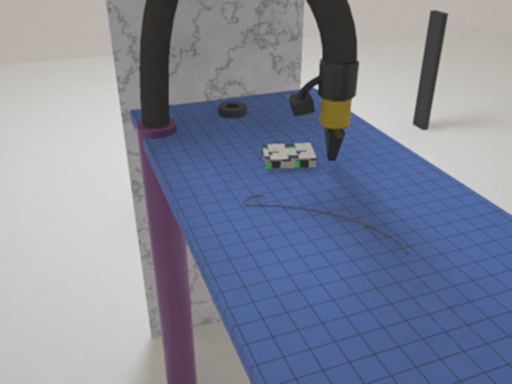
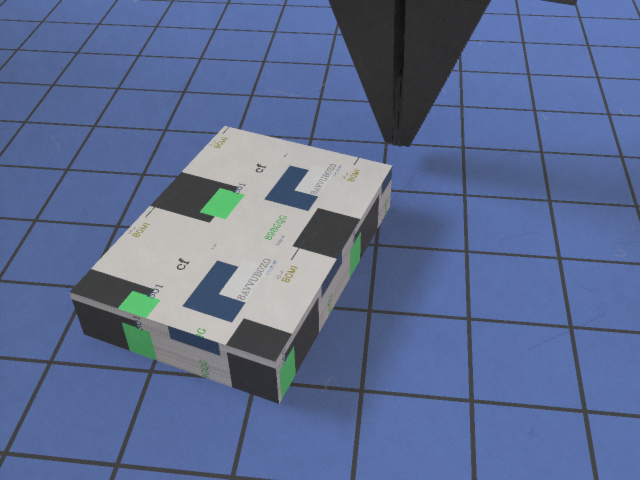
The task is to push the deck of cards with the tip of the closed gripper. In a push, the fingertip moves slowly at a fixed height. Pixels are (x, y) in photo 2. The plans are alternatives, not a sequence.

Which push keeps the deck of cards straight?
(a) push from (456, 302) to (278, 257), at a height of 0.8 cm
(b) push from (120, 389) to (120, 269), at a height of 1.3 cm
(a)

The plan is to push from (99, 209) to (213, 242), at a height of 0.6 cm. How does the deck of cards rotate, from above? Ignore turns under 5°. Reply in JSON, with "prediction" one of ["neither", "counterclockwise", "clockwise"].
{"prediction": "neither"}

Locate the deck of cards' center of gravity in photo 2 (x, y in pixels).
(247, 244)
